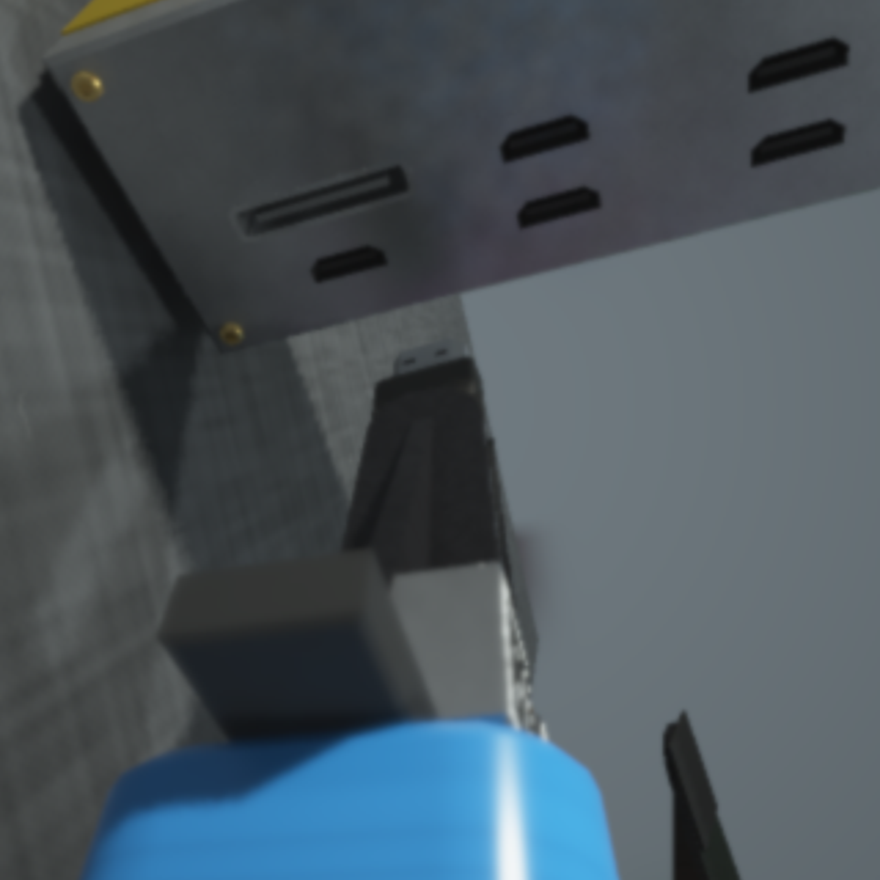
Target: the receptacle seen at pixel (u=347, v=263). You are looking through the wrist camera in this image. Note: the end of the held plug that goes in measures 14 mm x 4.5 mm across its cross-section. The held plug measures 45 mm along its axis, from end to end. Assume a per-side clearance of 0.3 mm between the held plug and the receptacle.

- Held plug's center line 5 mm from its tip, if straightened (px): (429, 370)
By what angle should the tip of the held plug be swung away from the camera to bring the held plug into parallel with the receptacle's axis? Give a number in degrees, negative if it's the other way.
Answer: -4
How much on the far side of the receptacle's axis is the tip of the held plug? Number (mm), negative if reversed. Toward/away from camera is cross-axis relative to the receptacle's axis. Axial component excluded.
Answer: 11
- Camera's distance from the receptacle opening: 15.2 cm
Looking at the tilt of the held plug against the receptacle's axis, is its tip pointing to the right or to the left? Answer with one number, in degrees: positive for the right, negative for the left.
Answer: 2
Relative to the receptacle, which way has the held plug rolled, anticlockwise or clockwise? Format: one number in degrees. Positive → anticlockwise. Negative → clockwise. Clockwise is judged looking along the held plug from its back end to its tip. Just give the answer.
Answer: 3
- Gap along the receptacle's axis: 11 mm
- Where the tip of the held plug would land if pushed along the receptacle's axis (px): (429, 317)
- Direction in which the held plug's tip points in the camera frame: [0.05, -0.62, 0.78]
